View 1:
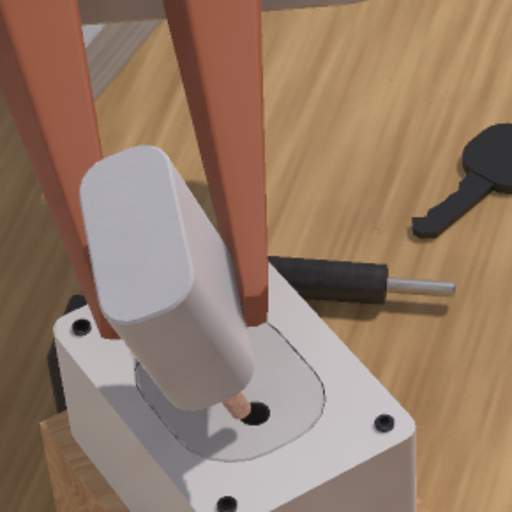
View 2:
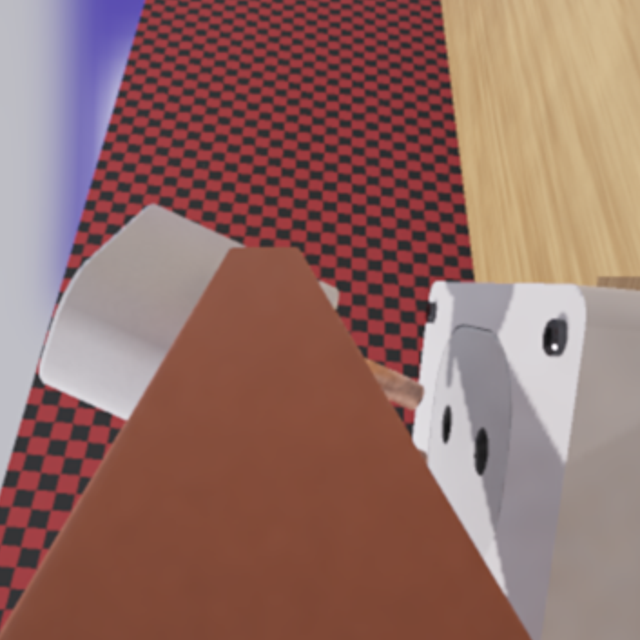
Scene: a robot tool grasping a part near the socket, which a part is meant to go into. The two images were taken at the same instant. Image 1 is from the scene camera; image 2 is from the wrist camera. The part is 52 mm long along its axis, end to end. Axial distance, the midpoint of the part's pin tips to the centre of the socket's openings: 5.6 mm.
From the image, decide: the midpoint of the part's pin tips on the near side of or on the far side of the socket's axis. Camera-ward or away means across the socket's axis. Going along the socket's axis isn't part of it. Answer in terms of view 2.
Far side
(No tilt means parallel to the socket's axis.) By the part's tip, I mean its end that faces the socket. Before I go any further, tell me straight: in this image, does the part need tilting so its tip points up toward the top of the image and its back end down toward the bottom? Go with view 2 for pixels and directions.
Yes
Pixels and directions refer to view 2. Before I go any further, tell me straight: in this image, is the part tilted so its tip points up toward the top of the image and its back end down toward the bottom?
No
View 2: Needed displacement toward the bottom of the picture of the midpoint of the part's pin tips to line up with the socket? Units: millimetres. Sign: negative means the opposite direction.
0.4
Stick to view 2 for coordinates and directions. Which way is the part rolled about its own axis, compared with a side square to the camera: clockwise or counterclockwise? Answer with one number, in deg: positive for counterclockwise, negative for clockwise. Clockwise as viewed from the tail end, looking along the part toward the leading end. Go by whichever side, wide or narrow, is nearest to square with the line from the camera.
-28.4
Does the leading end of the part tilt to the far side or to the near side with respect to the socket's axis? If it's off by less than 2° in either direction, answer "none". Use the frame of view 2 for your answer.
Far side
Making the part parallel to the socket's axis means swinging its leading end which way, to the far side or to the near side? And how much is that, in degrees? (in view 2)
Near side, 3.5°
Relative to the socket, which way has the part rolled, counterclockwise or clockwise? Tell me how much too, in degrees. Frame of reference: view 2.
Clockwise, 22.9°
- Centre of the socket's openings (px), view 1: (229, 384)
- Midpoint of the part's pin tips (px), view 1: (232, 371)
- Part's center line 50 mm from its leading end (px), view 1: (137, 236)
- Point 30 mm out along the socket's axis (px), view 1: (218, 279)
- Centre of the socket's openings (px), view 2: (462, 436)
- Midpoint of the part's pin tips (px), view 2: (421, 430)
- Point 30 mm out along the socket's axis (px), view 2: (257, 418)
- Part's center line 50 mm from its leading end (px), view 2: (112, 288)
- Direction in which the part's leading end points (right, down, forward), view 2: [0.91, 0.41, 0.04]
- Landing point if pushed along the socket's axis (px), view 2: (458, 433)
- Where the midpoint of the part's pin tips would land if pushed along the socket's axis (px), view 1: (234, 390)
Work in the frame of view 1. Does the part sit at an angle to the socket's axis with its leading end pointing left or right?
Right
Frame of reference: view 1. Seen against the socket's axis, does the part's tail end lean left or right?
Left
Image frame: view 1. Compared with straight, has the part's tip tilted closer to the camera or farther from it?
Farther from the camera.
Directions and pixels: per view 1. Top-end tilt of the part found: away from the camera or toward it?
The top end is tilted 9.3° toward the camera.
